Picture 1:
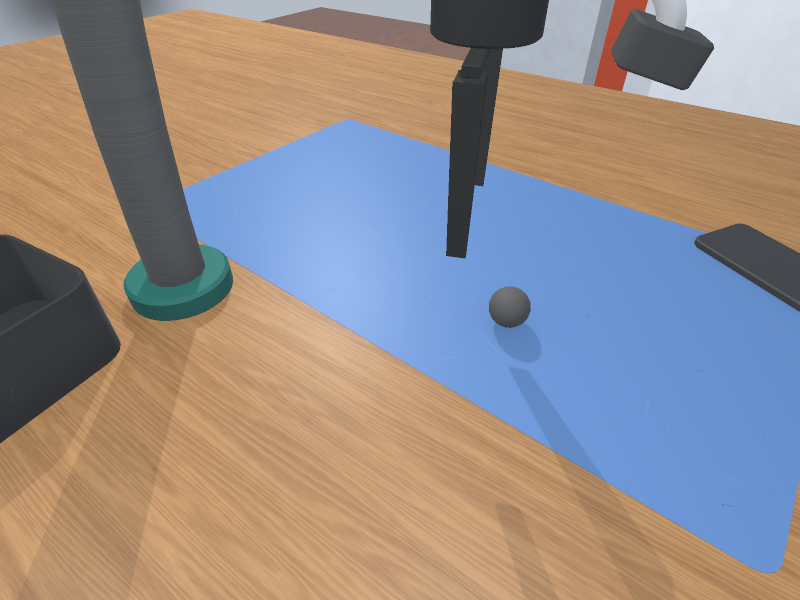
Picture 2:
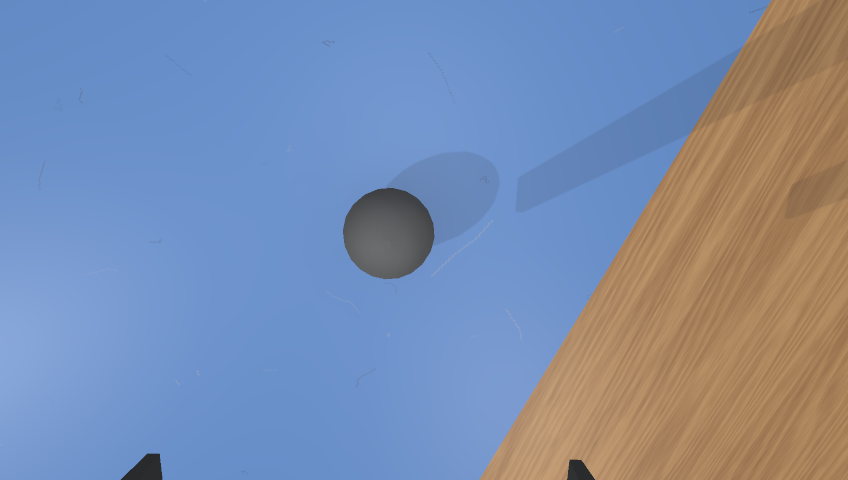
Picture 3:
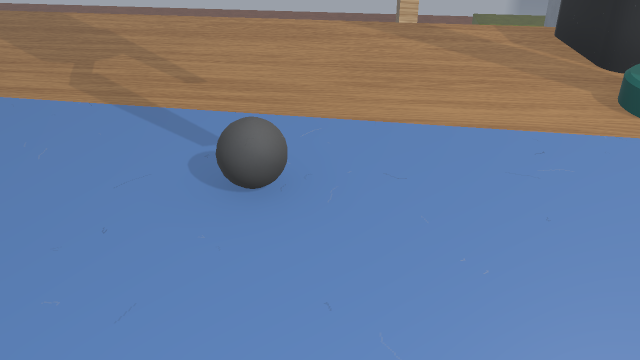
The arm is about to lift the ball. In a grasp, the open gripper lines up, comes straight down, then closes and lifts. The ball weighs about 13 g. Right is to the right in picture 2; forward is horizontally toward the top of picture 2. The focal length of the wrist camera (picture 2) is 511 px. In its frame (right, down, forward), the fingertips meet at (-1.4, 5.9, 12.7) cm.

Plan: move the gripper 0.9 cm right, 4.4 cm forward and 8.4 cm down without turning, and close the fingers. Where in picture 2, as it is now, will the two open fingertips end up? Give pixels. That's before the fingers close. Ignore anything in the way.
(277, 225) and (537, 231)

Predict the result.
It's held firmly, and lifts cleanly.
